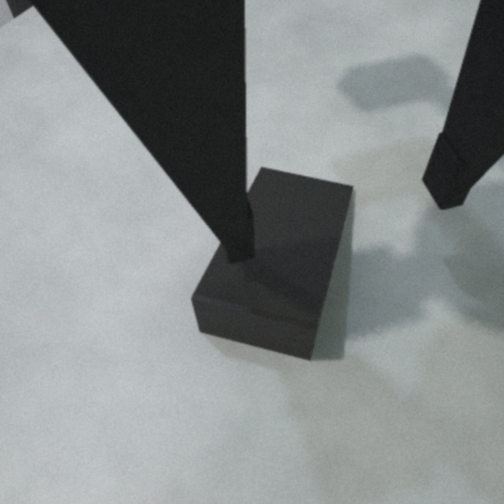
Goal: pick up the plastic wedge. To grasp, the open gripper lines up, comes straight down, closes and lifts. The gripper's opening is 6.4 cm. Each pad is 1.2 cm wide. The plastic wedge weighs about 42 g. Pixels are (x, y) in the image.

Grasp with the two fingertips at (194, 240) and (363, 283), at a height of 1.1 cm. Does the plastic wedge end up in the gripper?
Yes
